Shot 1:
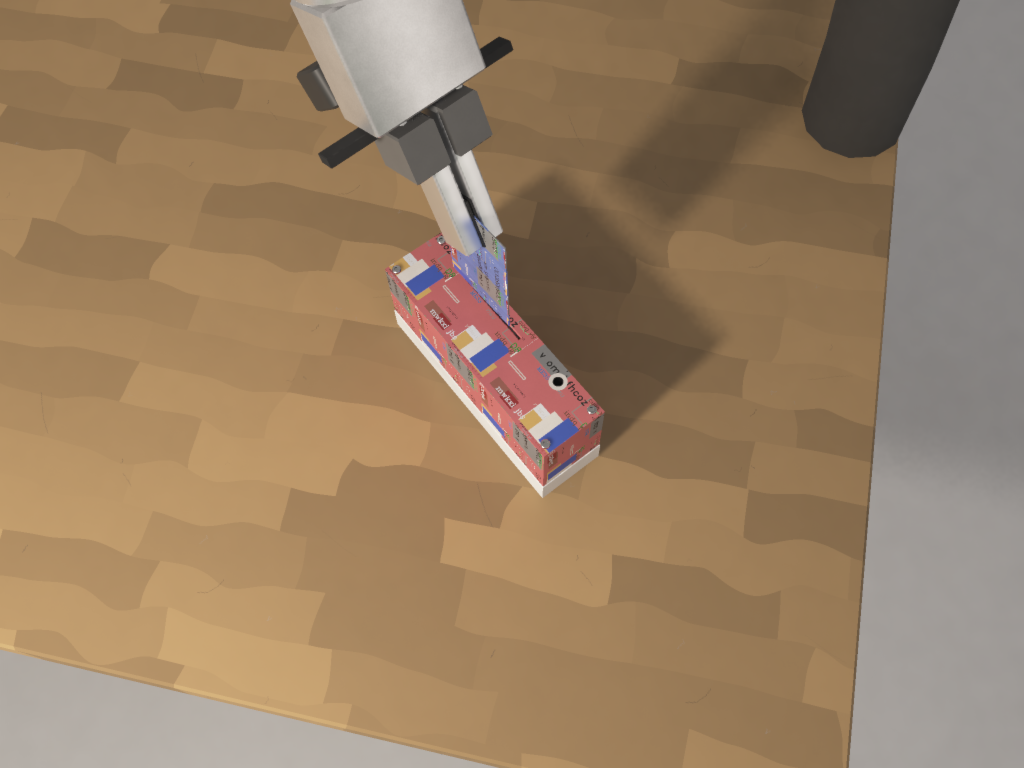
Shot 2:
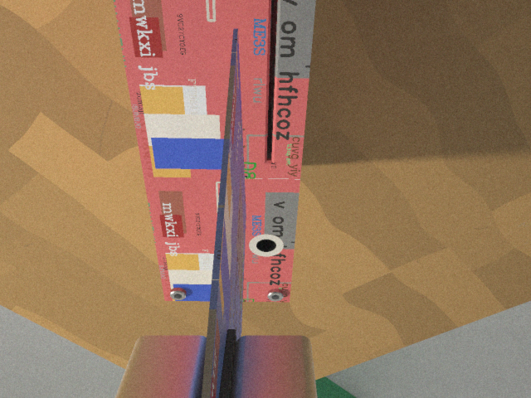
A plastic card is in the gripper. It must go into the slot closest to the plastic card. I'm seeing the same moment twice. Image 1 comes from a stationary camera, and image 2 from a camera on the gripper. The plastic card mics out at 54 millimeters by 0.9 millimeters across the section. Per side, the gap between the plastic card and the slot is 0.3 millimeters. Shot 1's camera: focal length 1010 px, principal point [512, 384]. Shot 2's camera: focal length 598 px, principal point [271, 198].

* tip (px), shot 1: [481, 295]
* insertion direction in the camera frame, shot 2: [-0.01, -0.71, 0.70]
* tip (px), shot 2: [240, 134]

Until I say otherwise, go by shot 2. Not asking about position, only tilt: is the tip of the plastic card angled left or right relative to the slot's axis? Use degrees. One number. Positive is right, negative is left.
0
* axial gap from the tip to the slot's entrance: 22.5 mm
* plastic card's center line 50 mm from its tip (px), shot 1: [476, 251]
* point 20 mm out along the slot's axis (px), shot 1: [492, 292]
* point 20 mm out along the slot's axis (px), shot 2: [272, 132]

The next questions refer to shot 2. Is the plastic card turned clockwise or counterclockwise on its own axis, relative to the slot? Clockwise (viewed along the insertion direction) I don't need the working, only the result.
counterclockwise
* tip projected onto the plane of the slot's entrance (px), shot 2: [243, 78]
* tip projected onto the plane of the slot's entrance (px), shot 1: [482, 313]
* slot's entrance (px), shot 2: [271, 83]

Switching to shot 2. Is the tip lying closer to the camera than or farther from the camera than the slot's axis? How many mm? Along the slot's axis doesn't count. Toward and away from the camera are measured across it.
closer, 1.1 mm
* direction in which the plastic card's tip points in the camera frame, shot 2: [0.00, -0.71, 0.70]
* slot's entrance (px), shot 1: [493, 308]
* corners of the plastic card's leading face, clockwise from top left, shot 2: [233, 34], [238, 34], [246, 211], [242, 211]

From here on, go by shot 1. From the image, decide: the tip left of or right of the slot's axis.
left

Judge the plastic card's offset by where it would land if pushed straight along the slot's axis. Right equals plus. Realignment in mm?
6.7 mm

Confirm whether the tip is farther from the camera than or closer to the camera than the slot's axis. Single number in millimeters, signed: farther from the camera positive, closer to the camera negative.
-3.0

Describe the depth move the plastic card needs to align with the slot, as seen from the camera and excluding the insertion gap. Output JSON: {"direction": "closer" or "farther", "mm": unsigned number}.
{"direction": "farther", "mm": 3.0}
